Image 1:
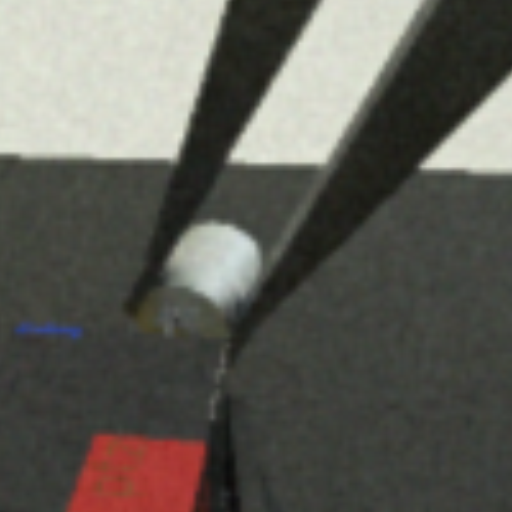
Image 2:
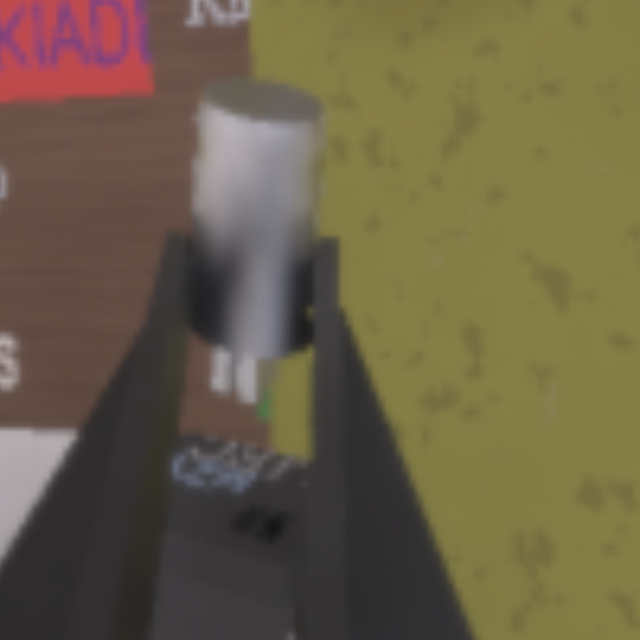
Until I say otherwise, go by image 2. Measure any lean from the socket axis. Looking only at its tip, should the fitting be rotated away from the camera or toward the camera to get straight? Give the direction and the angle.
Toward the camera, 7.6°
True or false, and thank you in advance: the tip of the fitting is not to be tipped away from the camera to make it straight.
True
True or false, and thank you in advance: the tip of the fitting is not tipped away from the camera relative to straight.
False
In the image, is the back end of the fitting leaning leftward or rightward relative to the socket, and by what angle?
Rightward, 5.5°
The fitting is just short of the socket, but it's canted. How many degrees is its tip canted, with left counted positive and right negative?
+5.5°
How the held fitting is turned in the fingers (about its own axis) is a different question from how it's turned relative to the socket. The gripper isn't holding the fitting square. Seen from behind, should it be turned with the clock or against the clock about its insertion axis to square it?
It should be turned against the clock.
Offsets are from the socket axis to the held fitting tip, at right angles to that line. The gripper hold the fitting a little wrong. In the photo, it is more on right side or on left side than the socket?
Left side
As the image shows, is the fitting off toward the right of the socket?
No
